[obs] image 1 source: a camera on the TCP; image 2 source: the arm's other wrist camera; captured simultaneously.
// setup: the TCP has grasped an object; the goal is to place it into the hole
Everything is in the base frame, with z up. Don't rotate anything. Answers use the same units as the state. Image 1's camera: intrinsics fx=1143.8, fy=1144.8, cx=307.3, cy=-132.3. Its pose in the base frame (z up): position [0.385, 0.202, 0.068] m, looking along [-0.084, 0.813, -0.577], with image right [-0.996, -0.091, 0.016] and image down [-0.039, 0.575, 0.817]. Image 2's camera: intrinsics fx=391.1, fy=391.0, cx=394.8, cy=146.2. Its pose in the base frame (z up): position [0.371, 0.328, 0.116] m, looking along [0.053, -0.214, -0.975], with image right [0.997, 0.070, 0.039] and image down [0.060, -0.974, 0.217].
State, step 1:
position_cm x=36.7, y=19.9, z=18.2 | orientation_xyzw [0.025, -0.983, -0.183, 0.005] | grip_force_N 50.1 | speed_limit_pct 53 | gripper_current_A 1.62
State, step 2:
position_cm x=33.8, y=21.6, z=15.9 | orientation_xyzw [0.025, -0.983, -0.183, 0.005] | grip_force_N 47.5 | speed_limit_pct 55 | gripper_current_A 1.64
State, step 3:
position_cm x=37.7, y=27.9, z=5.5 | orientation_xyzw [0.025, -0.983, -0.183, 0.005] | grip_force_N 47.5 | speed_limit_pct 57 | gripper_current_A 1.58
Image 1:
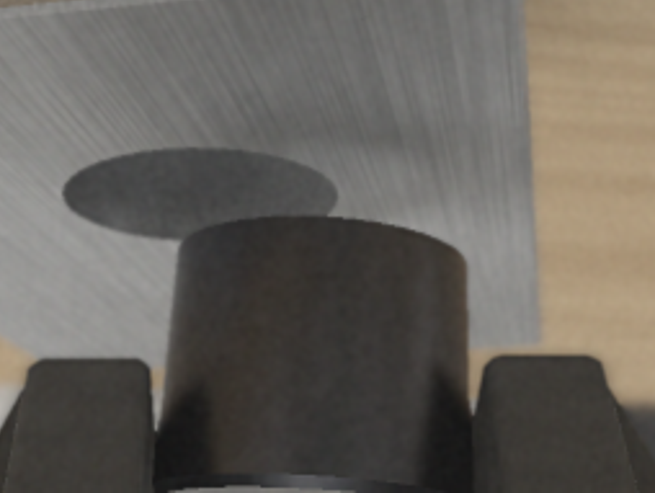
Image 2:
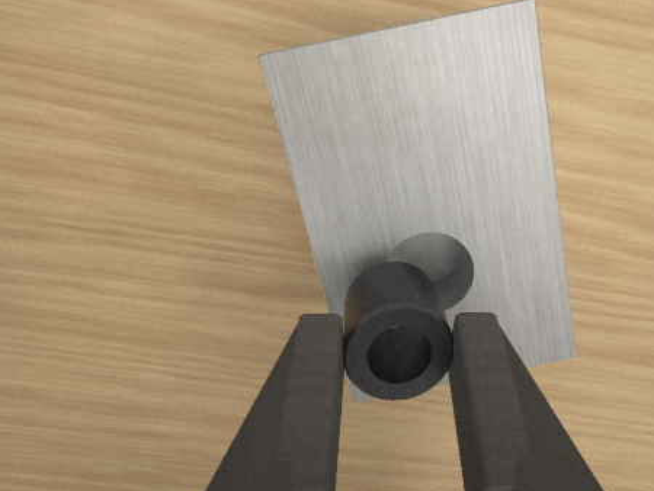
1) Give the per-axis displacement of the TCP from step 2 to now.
x=3.9, y=6.3, z=-10.4

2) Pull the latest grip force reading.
47.5 N

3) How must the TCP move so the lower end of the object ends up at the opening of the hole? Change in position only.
x=0.8, y=0.4, z=-0.6
